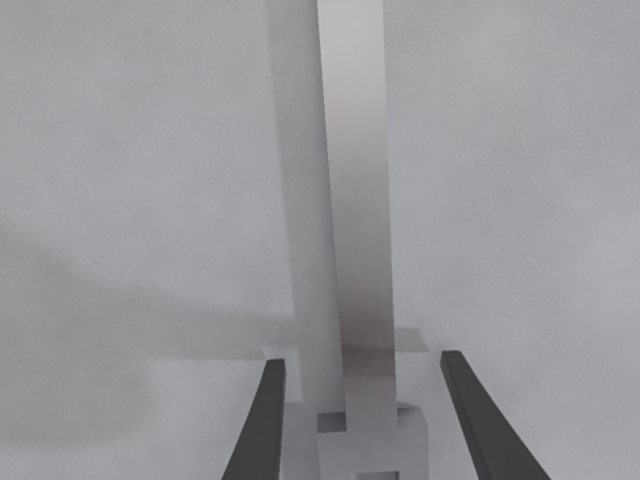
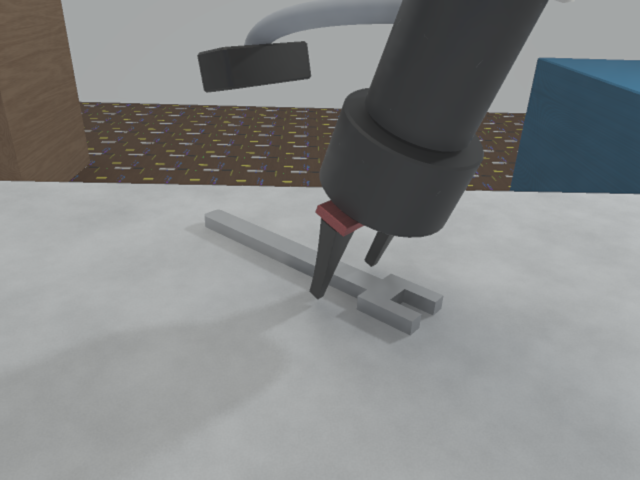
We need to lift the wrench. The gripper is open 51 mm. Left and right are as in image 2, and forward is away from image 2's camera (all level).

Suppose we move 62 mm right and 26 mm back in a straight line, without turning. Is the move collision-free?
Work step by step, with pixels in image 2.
Path of the gripper's tip: (344, 277) to (447, 302)
Height above the table: 6 mm to 6 mm
After 29 mm, a finger hits the wrench at (359, 299).
Answer: No.
